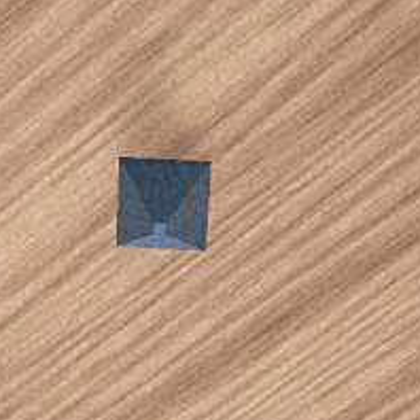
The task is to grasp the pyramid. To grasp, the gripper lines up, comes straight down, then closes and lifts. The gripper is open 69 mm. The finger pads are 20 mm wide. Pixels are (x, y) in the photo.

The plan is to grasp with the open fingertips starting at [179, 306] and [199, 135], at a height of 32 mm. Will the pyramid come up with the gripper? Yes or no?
Yes
